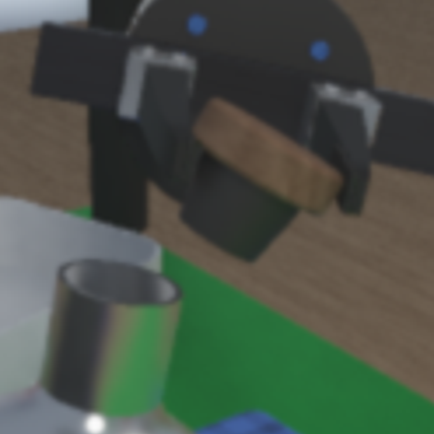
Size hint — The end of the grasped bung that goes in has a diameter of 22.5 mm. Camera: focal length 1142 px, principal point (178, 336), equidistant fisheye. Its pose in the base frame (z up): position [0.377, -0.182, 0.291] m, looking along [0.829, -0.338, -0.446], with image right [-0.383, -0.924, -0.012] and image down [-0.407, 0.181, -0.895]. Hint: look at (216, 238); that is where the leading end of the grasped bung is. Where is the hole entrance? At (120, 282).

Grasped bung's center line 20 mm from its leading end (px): (268, 155)
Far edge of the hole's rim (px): (125, 265)
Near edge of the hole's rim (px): (114, 300)
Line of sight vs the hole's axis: 71°
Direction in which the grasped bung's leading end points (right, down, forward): [-0.52, 0.82, 0.24]
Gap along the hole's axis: 13 mm
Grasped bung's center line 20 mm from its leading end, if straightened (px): (236, 143)
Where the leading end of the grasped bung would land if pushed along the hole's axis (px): (203, 298)
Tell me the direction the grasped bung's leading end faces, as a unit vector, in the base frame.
[0.06, 0.54, -0.84]
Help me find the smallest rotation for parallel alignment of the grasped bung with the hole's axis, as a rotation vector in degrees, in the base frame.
[-20, 4, 1]
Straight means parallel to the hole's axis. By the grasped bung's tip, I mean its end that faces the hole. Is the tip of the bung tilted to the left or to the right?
The tip is tilted to the left.
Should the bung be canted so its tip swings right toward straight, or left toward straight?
Right
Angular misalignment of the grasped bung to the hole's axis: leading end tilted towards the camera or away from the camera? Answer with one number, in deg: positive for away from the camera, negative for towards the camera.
-6
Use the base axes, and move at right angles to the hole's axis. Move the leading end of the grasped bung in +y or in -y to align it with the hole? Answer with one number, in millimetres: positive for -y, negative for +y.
-15
